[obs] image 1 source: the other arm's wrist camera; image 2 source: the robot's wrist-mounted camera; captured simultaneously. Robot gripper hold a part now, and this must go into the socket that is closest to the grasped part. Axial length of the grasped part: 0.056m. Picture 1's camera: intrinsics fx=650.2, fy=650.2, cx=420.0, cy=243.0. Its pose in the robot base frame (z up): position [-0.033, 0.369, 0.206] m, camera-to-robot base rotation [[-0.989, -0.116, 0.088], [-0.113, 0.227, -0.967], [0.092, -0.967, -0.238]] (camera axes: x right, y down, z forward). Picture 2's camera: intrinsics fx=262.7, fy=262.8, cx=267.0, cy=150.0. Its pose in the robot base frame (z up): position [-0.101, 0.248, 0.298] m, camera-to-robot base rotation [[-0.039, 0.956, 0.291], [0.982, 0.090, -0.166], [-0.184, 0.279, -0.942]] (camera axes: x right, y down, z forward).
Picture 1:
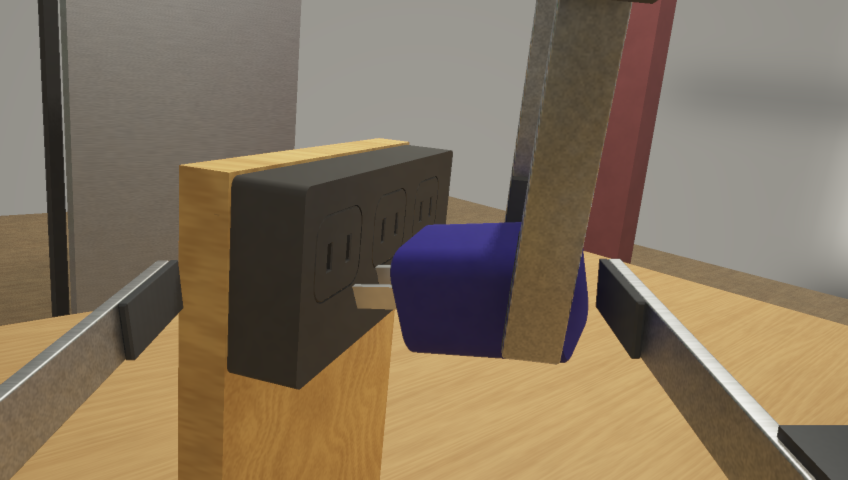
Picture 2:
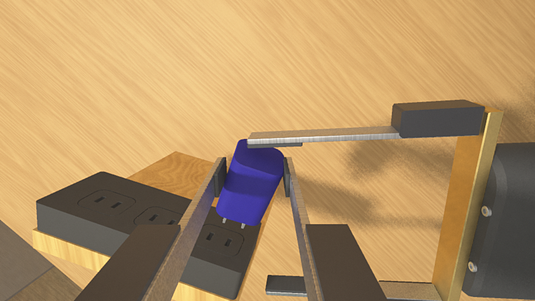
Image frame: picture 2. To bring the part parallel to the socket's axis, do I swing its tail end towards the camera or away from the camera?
away

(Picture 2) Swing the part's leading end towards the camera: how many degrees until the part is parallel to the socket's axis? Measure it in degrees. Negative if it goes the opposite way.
+13

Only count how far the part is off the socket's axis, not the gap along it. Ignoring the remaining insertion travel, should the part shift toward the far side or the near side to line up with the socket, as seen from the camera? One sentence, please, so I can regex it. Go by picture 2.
It should shift toward the near side.

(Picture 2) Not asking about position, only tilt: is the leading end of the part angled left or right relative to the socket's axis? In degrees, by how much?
6° left

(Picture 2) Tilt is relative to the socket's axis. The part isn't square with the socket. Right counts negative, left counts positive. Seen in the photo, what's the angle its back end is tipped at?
-6°

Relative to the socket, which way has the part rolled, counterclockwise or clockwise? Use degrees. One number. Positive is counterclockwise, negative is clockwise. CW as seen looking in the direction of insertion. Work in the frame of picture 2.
+11

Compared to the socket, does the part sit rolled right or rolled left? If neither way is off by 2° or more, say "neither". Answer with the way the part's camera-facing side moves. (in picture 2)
right
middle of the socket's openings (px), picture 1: (339, 252)
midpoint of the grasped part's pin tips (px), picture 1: (366, 286)
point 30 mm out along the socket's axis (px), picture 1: (441, 270)
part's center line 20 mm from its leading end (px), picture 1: (432, 287)
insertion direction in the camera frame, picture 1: [-0.95, -0.16, 0.28]
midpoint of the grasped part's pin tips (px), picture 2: (233, 222)
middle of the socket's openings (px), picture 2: (219, 239)
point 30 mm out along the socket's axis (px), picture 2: (227, 199)
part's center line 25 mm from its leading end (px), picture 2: (244, 195)
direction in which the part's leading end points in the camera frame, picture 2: [-0.33, 0.79, 0.52]
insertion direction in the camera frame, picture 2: [-0.23, 0.92, 0.32]
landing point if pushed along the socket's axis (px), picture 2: (230, 236)
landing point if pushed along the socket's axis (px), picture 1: (329, 278)
